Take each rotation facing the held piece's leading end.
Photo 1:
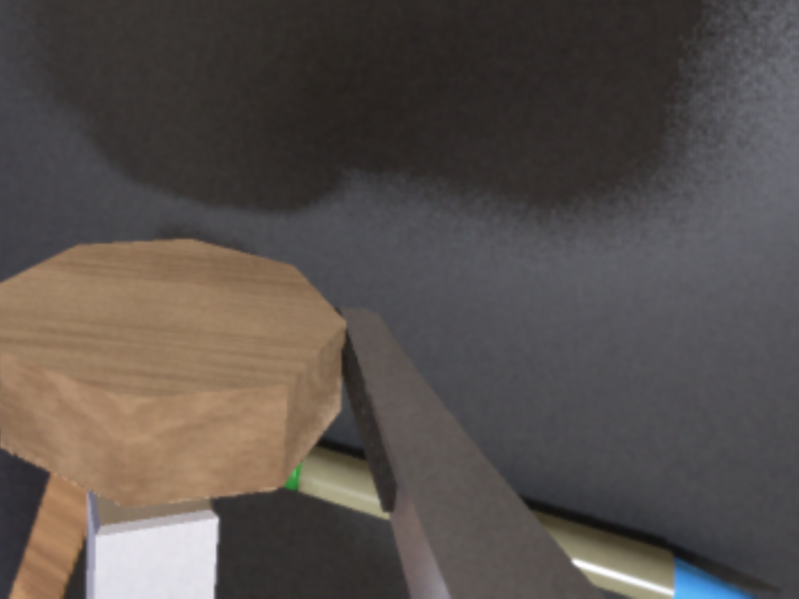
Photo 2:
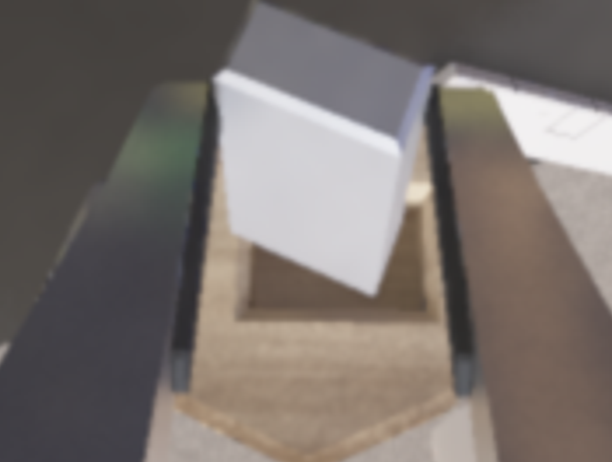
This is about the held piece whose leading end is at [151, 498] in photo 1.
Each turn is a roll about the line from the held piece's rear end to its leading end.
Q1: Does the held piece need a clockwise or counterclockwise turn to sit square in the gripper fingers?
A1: clockwise
